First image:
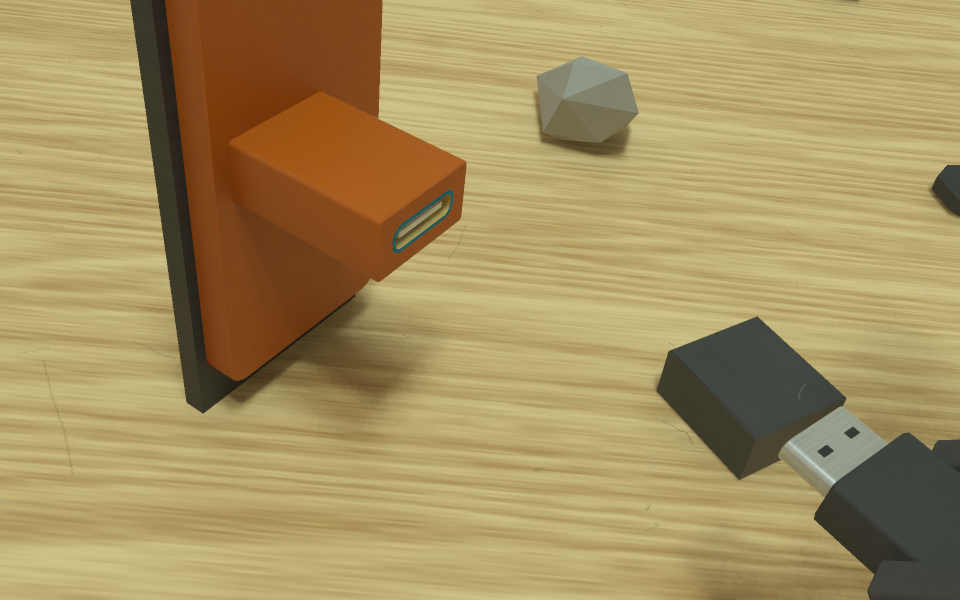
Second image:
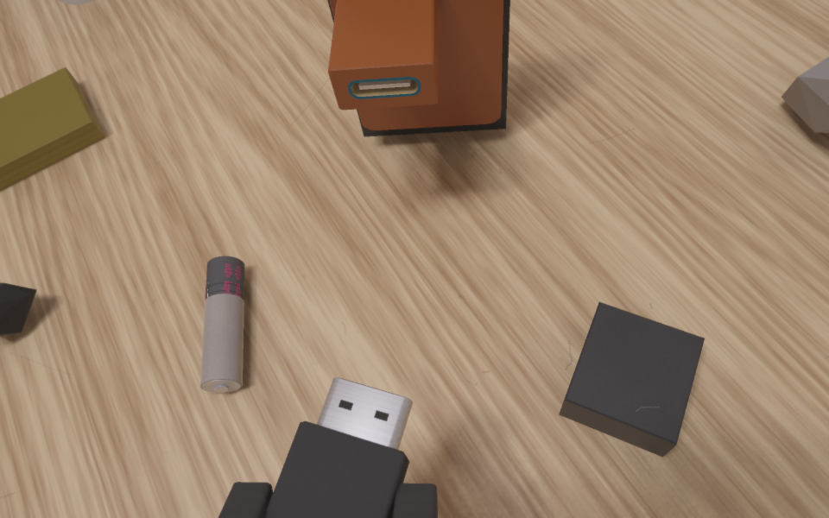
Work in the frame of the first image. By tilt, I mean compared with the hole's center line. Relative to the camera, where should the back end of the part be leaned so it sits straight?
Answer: Away from the camera
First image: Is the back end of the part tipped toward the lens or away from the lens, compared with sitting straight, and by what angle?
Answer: Toward the lens, 10°
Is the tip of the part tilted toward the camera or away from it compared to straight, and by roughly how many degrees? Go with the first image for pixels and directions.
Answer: Away from the camera, 10°
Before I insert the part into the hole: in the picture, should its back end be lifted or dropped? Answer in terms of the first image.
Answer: Lifted
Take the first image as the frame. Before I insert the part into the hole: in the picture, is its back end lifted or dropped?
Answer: Dropped
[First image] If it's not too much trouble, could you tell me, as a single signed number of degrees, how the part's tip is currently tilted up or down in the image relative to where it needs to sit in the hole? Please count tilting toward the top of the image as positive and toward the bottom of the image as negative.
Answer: +13°
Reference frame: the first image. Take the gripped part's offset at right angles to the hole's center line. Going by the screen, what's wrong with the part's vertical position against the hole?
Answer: It's low
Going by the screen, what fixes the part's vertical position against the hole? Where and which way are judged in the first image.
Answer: Bring it higher
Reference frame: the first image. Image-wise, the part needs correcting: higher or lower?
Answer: Higher
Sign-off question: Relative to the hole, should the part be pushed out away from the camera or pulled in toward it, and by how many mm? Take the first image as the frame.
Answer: In toward the camera, 2.6 mm
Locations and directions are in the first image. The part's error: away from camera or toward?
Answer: Away from the camera.
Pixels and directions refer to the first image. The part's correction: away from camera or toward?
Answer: Toward the camera.
